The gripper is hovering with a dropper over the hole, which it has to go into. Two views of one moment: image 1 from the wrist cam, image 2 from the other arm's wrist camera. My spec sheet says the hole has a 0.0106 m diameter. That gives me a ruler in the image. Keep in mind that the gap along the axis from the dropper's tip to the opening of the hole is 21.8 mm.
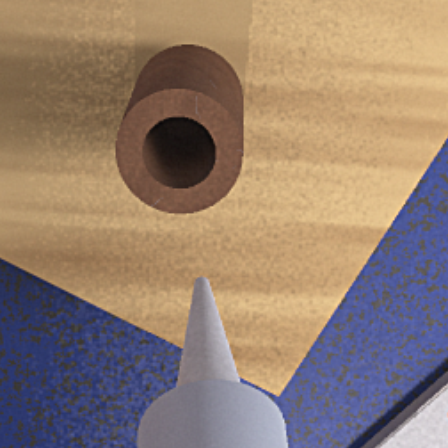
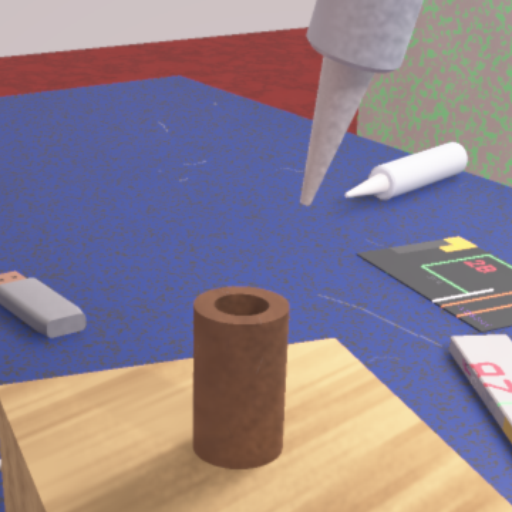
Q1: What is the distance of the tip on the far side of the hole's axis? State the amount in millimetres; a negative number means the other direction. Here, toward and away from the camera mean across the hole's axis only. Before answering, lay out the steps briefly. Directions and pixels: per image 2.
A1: Image 2: tip at (305, 202), hole at (241, 304)
Image 1: tip at (201, 282), hole at (179, 153)
Let g be the gap along the axis, d the offset away from image 2's camera, and s the offset to the right in image 2
s ≈ 10.9 mm
In image 2 it looks 18.5 mm out along the axis: 0.92 g + 0.39 d - 0.01 s = 18.5
In image 1 it looks 15.7 mm out along the axis: 0.28 g - 0.72 d + 0.63 s = 15.7
Solving: g = 21.8 mm, d = -3.8 mm
Answer: -3.8
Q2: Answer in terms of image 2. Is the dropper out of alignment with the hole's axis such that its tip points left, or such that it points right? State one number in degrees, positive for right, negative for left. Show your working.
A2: Tip at (305, 202)
30 mm back along its center line: (356, 40)
If it were straight, that would be at (314, 29)
The difference has a component of 42.2 px right
At about 6.03 px/mm, that's 42.2 / 6.03 = 7.0 mm
Its back end leans asin(7.0 / 30) = 13° that way, so its tip points left
Answer: -13
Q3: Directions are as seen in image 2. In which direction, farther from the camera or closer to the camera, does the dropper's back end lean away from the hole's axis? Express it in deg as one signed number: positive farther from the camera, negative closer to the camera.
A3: -5
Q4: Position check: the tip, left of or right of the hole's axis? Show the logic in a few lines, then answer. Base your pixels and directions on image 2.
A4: Tip at (305, 202), hole at (241, 304)
Gap along the axis ≈ 21.8 mm
Pushed straight in, it lands at (299, 314)
Its miss has a component of 57.8 px right
Scale that way ≈ 5.29 px/mm
Offset = 57.8 / 5.29 = 10.9 mm
Answer: Right
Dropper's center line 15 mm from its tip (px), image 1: (206, 356)
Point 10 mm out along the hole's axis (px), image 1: (175, 174)
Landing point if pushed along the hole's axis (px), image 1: (206, 225)
